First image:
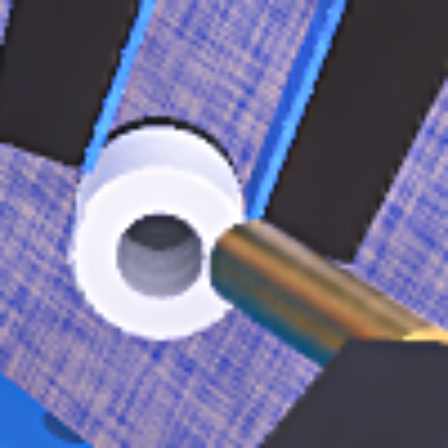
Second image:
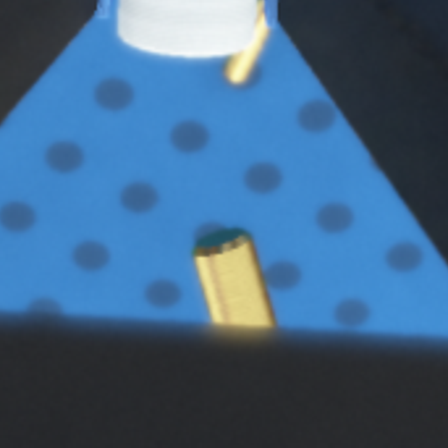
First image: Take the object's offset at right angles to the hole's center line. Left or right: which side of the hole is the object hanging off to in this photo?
right
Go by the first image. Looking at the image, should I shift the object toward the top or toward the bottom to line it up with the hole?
Shift it toward the bottom of the image.
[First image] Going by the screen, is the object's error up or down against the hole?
The error is up on the screen.
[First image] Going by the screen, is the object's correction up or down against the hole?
The correction is down on the screen.
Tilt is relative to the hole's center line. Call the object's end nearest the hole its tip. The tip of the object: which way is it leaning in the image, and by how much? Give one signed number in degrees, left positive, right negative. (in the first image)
19°
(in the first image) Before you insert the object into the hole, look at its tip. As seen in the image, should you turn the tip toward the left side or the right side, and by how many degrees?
The right side, 19 degrees
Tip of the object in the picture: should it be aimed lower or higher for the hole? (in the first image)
lower
